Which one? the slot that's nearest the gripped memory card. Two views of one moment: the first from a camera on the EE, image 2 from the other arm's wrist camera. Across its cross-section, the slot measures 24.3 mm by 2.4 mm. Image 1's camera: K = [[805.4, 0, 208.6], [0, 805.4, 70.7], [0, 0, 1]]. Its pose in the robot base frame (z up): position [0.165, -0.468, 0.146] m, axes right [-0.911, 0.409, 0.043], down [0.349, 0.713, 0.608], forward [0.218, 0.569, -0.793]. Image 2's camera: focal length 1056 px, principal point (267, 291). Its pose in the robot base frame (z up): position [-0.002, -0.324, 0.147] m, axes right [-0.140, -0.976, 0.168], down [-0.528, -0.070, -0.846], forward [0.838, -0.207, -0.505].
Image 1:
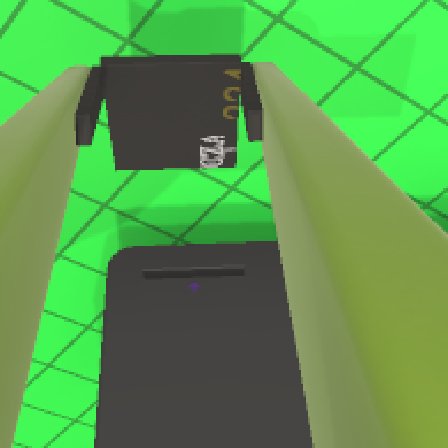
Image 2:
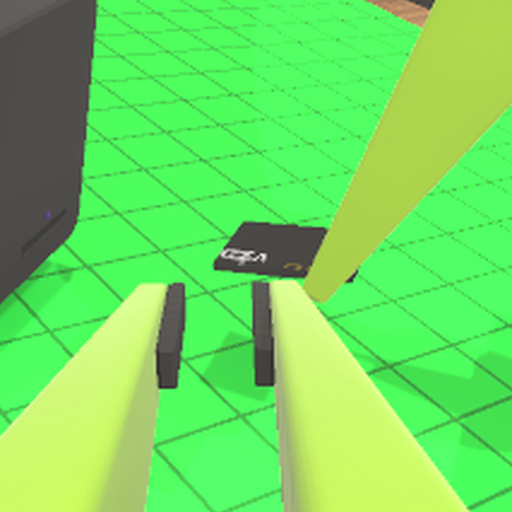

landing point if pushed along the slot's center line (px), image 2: (53, 194)

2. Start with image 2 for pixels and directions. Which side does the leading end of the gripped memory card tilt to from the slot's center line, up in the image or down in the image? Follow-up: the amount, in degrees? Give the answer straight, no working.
10° down

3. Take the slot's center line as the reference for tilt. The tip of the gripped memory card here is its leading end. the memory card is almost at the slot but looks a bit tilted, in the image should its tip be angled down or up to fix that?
its tip should be angled up.
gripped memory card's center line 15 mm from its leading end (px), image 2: (290, 250)

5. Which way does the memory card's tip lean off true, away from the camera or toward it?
Away

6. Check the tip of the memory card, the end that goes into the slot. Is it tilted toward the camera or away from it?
Away from it
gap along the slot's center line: 44.6 mm
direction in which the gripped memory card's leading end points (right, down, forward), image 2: [-0.96, -0.10, 0.25]

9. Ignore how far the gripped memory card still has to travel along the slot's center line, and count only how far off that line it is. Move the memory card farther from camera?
Yes

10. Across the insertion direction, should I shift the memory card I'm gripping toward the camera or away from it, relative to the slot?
I should shift it away from the camera.
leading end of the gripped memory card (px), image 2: (228, 244)
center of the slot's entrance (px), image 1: (193, 272)
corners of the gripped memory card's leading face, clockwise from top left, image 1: (115, 162), (235, 159), (235, 168), (115, 171)
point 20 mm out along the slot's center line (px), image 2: (122, 254)
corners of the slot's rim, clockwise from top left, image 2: (22, 248), (67, 207), (66, 216), (22, 257)
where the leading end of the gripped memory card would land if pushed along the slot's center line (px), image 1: (181, 303)
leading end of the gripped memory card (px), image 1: (175, 165)
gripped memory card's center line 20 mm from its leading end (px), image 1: (172, 103)
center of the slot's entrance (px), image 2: (45, 231)
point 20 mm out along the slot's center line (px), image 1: (192, 215)
